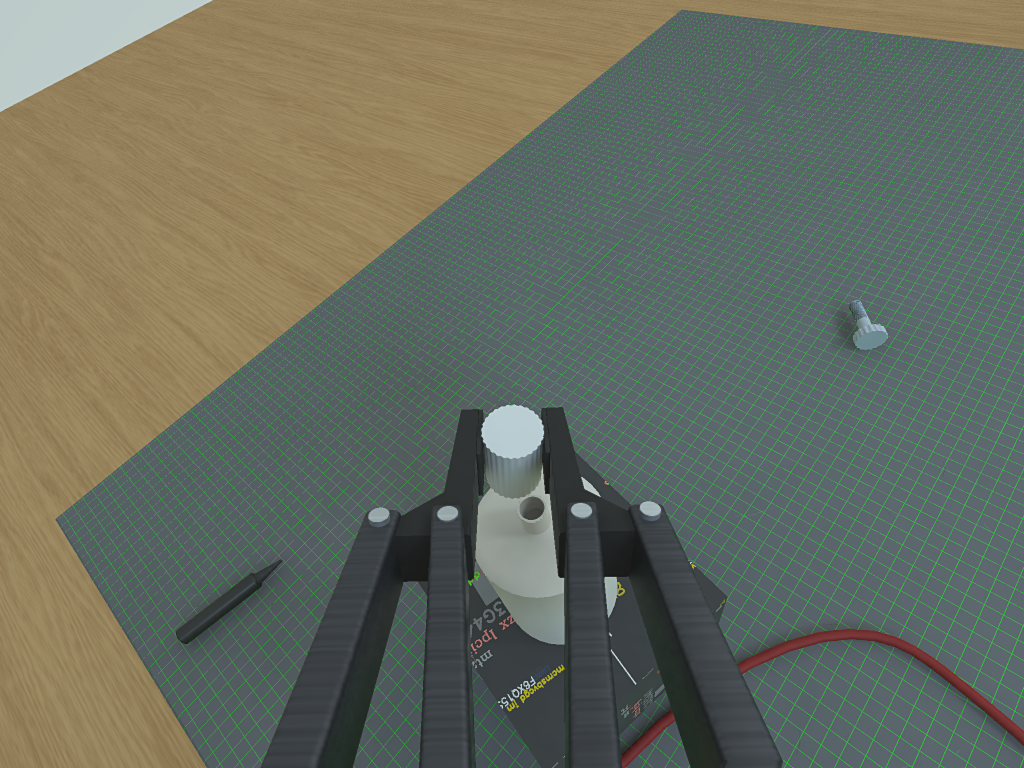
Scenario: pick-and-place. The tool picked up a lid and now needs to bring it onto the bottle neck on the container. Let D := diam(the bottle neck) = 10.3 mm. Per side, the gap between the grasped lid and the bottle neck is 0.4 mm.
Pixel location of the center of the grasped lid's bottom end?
(513, 473)
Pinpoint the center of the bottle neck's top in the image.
(531, 508)
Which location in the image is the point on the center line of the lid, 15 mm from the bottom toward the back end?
(513, 449)
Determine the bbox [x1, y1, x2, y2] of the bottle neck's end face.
[516, 494, 547, 522]
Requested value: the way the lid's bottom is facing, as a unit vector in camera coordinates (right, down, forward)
[0.01, 0.57, 0.82]
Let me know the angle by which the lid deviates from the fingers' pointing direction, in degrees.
66
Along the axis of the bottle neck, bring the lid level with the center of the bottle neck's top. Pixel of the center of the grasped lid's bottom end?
(525, 503)
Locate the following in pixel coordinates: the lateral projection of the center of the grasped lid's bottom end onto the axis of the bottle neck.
(520, 478)
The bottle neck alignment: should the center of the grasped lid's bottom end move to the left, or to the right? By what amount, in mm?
1.5 mm right
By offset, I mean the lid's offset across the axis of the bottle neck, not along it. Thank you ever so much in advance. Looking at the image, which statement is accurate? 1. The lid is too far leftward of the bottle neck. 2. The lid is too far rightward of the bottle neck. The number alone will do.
1
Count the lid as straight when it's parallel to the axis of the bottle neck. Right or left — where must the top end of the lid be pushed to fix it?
It must be pushed to the left.
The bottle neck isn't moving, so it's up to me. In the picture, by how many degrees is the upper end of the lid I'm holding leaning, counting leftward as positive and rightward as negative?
-9°
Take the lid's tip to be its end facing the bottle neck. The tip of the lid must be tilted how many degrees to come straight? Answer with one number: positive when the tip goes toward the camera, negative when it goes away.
+5°
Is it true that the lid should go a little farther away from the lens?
No
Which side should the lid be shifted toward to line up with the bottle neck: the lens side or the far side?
the lens side
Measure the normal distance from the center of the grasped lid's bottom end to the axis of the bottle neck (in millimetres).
2.9
